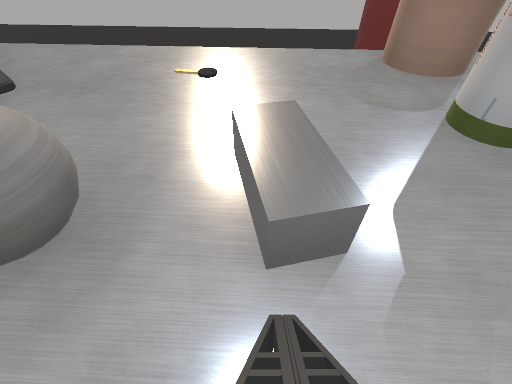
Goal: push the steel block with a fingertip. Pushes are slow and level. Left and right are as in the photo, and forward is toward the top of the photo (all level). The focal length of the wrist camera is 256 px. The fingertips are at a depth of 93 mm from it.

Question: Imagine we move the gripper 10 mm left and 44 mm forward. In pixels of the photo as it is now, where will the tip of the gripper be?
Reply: [255, 230]

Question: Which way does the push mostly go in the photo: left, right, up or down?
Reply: up

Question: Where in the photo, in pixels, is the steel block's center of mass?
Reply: [282, 171]

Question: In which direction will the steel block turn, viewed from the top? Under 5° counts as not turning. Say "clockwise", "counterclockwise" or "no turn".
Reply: clockwise
